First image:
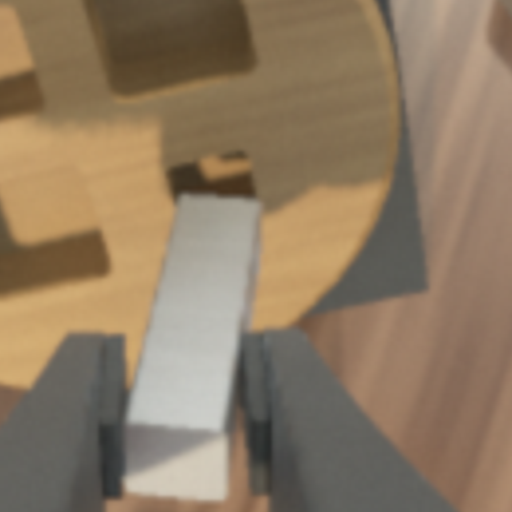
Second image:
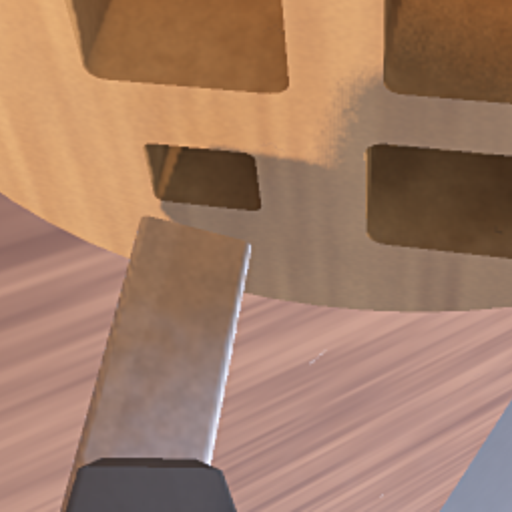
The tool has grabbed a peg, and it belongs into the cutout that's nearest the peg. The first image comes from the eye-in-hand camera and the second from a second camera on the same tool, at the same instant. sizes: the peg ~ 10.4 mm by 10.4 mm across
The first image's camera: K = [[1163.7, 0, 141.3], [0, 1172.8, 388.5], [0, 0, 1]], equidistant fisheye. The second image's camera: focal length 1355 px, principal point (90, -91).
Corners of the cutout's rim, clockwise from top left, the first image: (163, 168), (246, 149), (262, 219), (182, 236)
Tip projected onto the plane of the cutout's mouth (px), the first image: (213, 193)
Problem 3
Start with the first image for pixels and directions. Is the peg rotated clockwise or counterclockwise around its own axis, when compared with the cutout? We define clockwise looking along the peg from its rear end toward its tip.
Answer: Clockwise
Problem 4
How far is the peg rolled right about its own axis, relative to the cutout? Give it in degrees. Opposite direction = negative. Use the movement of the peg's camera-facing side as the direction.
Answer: 12
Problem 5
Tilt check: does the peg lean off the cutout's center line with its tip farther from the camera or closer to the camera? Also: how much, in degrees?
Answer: Closer, 1 degree
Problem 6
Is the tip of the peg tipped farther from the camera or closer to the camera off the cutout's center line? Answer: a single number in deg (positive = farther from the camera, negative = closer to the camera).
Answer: -1
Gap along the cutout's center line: 9.1 mm
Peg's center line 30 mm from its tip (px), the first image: (186, 403)
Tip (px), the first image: (219, 232)
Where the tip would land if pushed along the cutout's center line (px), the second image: (204, 178)
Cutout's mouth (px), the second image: (203, 177)
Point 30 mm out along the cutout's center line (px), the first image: (235, 340)
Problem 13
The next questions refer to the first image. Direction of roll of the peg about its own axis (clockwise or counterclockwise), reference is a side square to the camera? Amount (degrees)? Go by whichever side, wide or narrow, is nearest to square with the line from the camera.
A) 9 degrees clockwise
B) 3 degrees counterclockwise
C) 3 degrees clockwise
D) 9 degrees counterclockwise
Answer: D
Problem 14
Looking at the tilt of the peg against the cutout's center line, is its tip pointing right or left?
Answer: Right
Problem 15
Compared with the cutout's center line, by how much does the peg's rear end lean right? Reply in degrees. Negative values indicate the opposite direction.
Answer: -12
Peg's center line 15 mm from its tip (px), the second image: (156, 403)
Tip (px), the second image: (188, 263)
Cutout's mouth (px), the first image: (213, 193)
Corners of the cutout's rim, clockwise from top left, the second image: (141, 142), (254, 153), (262, 212), (155, 200)
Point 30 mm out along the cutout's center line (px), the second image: (146, 491)
